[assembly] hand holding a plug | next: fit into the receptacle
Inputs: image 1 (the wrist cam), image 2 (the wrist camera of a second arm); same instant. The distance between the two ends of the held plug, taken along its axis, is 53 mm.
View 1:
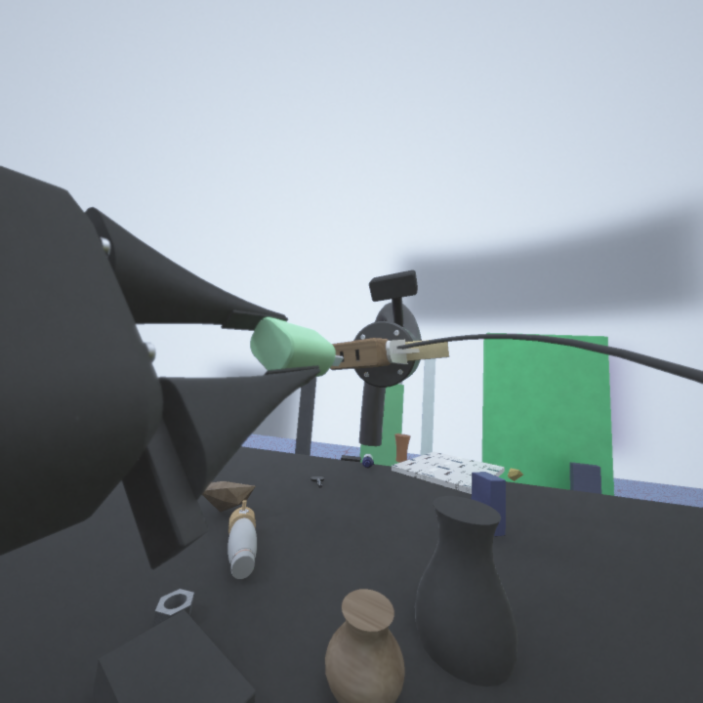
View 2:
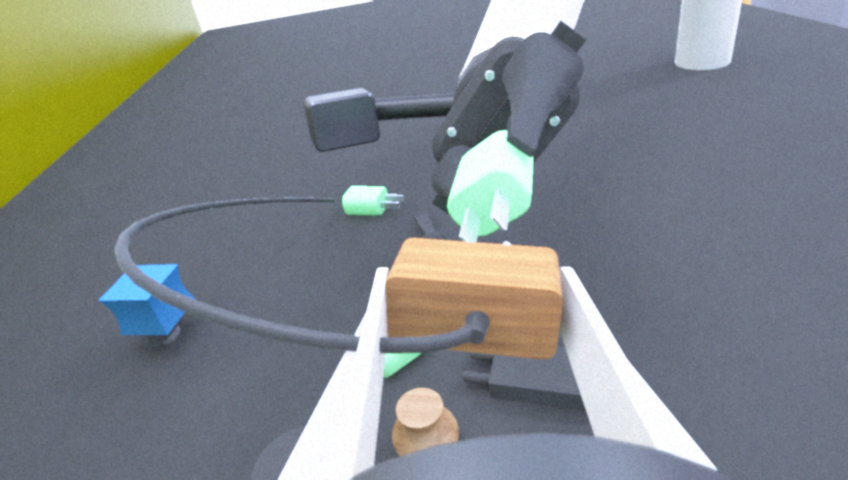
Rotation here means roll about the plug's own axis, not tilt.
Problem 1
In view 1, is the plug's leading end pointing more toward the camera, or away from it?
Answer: away

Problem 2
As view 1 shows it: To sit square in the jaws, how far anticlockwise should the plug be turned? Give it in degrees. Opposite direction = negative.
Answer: -17.6

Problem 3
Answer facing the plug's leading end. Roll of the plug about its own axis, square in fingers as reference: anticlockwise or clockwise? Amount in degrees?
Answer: clockwise, 17.6°
